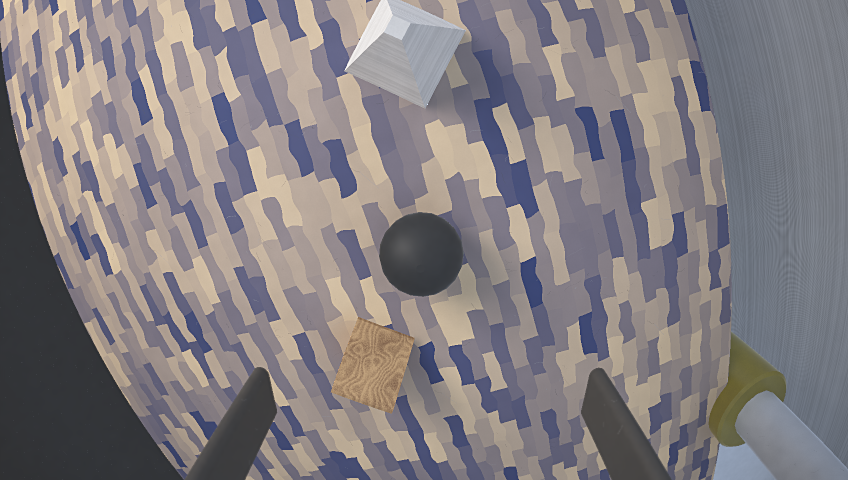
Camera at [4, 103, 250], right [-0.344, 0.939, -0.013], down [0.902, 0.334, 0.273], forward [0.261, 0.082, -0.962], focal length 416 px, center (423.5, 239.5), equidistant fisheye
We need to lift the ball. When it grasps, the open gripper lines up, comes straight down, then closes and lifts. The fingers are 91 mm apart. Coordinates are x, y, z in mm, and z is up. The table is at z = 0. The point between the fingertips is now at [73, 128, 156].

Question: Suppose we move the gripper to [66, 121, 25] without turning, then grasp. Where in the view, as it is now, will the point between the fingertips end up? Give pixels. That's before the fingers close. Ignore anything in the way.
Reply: [422, 241]

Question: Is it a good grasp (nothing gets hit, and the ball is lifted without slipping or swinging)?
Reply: Yes
